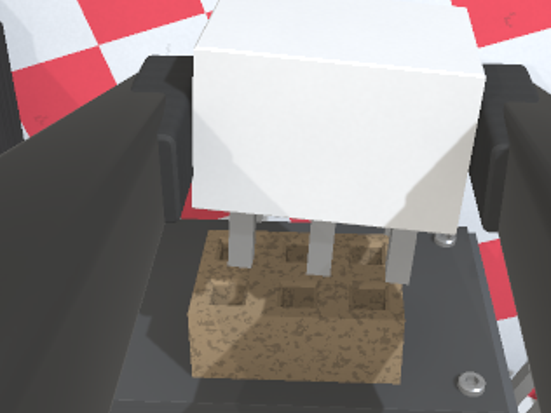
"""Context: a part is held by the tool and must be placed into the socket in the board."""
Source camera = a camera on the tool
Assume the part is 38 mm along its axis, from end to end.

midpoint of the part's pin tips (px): (321, 244)
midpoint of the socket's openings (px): (299, 271)
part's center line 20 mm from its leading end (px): (332, 135)
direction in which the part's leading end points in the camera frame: [-0.08, 0.89, 0.46]
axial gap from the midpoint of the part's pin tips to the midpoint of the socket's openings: 12.1 mm
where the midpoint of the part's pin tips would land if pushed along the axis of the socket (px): (320, 303)
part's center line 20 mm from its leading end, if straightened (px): (323, 135)

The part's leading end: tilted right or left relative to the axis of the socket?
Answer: left

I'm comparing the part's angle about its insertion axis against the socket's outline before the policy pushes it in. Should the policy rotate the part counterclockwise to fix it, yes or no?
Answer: Yes.

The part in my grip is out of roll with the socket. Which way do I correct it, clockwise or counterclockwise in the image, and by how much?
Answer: Counterclockwise, by 2°.

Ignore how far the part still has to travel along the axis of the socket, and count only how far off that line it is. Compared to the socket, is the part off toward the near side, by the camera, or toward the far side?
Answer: Toward the near side, 8.4 mm.

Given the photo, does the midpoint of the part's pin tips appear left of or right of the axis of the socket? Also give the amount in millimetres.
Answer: 3.6 mm right

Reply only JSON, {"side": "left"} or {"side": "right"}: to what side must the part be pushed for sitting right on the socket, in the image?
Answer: {"side": "left"}
